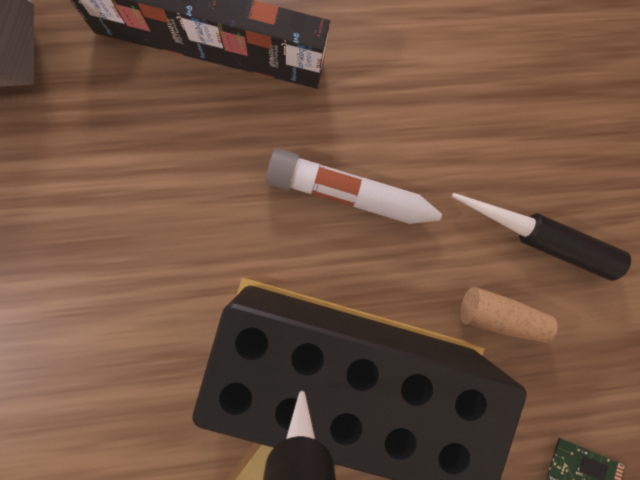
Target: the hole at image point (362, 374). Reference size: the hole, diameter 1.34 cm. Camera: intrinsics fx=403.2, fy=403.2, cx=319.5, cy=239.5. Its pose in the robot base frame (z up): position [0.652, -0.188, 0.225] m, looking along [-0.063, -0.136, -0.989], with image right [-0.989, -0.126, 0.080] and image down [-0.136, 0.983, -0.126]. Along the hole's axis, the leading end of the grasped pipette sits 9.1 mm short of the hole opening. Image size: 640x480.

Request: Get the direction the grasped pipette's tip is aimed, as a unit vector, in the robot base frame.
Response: [-0.03, -0.17, -0.98]
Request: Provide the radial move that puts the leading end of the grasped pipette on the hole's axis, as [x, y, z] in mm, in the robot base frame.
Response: [-23.9, -6.9, 1.8]
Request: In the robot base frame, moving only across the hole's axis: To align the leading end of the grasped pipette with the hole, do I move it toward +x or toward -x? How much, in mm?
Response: -x, 23.9 mm
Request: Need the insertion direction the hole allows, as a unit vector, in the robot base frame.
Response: [-0.03, -0.17, -0.98]
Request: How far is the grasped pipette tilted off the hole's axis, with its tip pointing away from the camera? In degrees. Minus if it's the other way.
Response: 0
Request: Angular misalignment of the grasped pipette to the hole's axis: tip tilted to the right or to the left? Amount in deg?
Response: 0°
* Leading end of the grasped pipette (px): (302, 394)
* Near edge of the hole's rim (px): (360, 358)
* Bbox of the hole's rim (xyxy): [346, 358, 378, 390]
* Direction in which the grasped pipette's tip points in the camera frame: [-0.03, -0.04, 1.00]
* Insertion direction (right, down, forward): [-0.03, -0.04, 1.00]
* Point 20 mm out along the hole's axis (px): (370, 395)
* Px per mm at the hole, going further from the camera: 2.4
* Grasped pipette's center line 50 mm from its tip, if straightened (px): (299, 474)
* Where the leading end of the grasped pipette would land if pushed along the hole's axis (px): (302, 384)
